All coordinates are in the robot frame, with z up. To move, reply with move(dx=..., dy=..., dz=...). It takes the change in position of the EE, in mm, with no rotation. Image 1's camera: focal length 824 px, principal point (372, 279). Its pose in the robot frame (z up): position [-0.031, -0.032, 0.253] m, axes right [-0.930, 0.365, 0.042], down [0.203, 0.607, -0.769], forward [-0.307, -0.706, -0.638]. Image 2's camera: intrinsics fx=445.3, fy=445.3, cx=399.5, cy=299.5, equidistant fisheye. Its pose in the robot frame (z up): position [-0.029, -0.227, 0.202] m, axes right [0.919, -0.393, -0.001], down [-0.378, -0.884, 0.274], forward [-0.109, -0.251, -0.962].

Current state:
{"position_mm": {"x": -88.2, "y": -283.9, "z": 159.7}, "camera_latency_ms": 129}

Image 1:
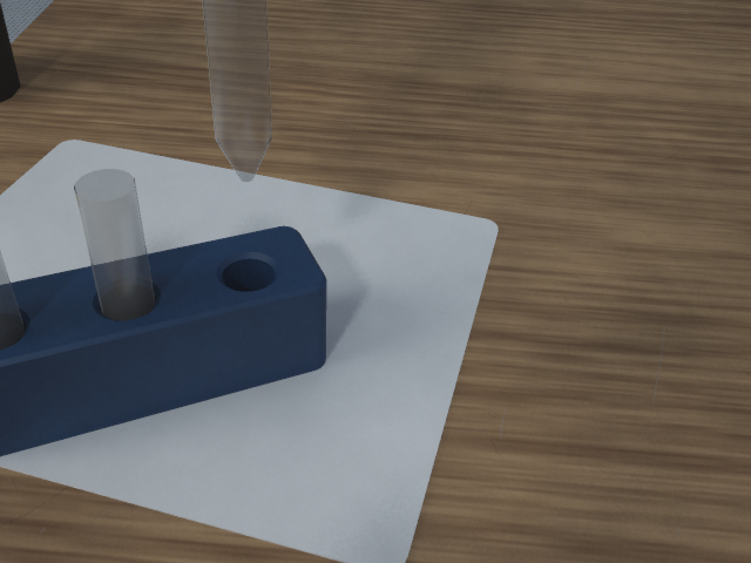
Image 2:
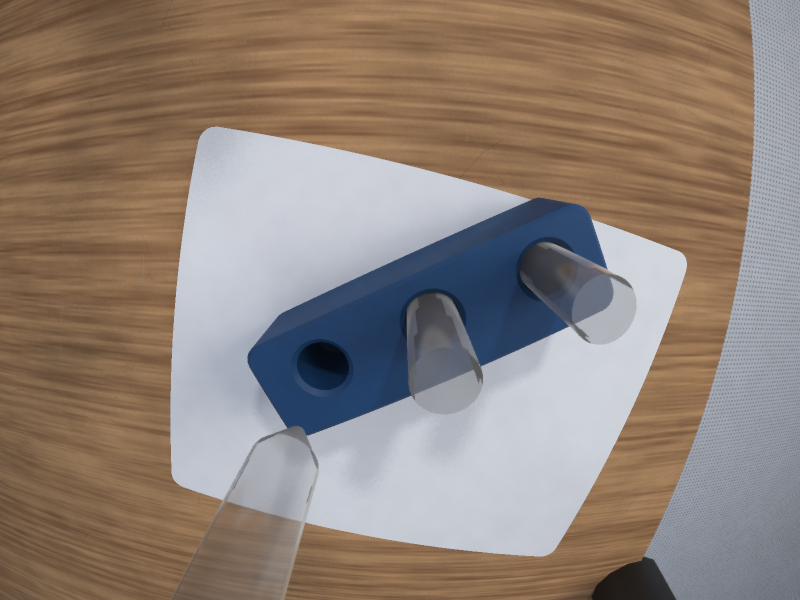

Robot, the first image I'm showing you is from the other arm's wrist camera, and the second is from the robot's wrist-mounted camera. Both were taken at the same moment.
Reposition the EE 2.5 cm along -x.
move(dx=-25.0, dy=0.0, dz=0.0)

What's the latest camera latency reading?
129 ms

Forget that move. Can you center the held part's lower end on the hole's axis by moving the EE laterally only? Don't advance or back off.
move(dx=2.3, dy=2.1, dz=0.0)
